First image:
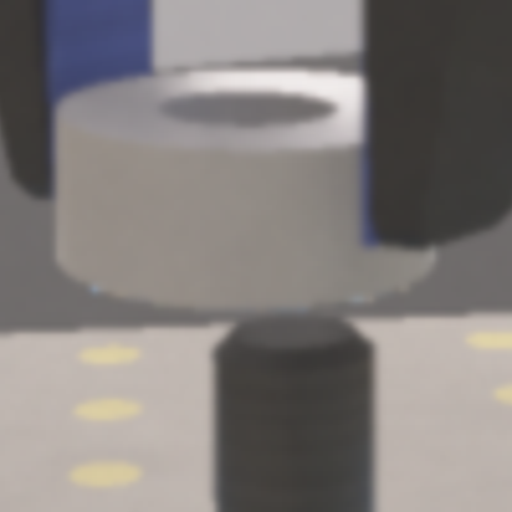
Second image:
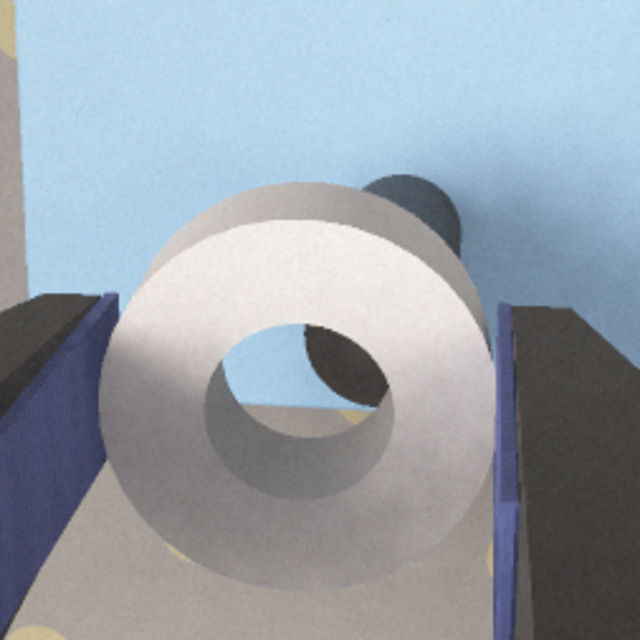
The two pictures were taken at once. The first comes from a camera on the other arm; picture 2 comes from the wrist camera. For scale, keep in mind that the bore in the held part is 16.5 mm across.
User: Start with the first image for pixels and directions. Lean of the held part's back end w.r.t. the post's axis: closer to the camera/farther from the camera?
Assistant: closer
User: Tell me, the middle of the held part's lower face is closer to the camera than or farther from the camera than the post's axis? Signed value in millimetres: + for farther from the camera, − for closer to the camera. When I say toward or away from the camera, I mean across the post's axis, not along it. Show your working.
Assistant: The first image: leading end at [243, 258], post at [293, 331]
The second image: leading end at [308, 358], post at [377, 343]
Let g be the gap along the axis, d the offset away from the first image's camera, and s the offset to the right in the first image
s ≈ -4.5 mm
In the first image it looks 6.8 mm out along the axis: 0.97 g + 0.26 d = 6.8
In the second image it looks -6.1 mm across the axis (right is positive): -0.77 d + 0.64 s = -6.1
Solving: g = 5.9 mm, d = 4.2 mm
Answer: 4.2
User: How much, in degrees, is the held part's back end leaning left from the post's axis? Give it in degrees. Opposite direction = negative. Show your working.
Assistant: Leading end at [243, 258]
10 mm back along its center line: [246, 152]
If it were straight, that would be at [241, 151]
The difference has a component of 4.9 px right
At about 11.04 px/mm, that's 4.9 / 11.04 = 0.4 mm
Its back end leans asin(0.4 / 10) = 2° that way, so its leading end points left
Answer: -2
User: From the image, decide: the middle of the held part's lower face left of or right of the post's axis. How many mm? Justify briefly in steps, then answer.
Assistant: Leading end at [243, 258], post at [293, 331]
Gap along the axis ≈ 6.0 mm
Pushed straight on, it lands at [243, 320]
Its miss has a component of 49.3 px left
Scale that way ≈ 10.87 px/mm
Offset = 49.3 / 10.87 = 4.5 mm
Answer: 4.5 mm left
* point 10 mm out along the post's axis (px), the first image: [292, 223]
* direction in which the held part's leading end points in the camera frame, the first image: [0.03, 0.92, 0.39]
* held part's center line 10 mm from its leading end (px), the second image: [302, 396]
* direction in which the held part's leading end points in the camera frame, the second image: [0.00, -0.32, 0.95]
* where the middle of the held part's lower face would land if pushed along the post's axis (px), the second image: [315, 337]
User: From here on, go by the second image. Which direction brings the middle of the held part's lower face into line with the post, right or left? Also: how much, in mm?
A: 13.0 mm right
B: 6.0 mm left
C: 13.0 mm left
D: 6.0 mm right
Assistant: D
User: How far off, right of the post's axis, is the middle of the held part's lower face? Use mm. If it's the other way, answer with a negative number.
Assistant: -6.0
